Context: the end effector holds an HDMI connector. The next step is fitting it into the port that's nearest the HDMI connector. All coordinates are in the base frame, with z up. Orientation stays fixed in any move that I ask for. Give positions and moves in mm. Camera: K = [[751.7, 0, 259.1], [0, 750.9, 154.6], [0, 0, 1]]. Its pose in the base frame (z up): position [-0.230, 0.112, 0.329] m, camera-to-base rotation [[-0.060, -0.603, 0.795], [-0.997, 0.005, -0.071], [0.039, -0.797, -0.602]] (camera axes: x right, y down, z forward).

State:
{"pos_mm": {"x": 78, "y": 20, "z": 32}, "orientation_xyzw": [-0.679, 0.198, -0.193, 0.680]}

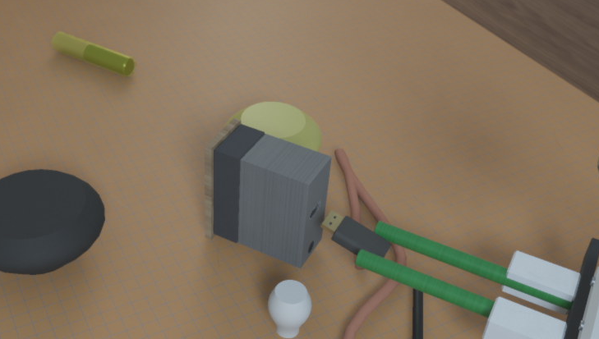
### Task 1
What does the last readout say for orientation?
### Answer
[-0.679, 0.198, -0.193, 0.680]

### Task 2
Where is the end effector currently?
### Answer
{"x": 78, "y": 20, "z": 32}
